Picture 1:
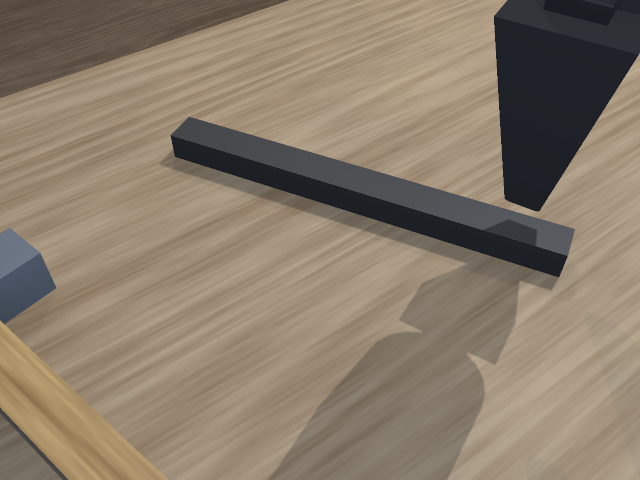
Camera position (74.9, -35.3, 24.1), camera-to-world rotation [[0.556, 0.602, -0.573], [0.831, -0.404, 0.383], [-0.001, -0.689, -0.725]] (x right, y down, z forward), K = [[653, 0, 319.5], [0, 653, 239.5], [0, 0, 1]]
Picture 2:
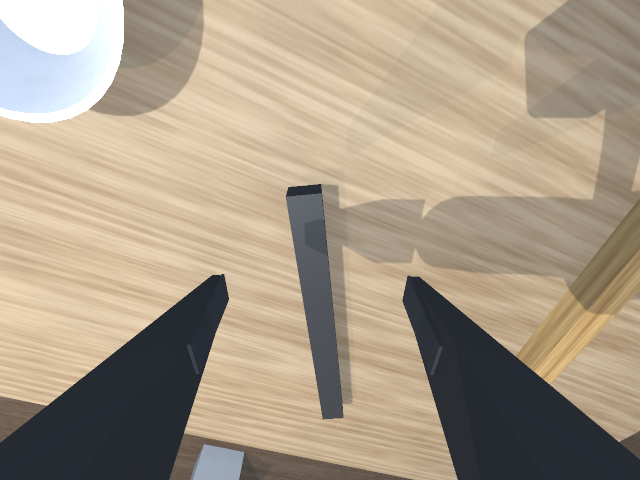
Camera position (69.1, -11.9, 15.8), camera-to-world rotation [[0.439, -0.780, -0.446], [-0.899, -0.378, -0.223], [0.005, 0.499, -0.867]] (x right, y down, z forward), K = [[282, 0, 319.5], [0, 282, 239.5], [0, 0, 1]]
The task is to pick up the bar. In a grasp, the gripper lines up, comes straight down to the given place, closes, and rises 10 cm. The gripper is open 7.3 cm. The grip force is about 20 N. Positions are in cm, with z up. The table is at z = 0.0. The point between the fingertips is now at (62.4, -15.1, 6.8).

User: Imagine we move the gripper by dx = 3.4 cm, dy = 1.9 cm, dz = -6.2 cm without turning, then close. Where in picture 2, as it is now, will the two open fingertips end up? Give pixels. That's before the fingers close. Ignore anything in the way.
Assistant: (243, 154) and (380, 156)

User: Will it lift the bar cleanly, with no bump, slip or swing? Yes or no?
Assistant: No
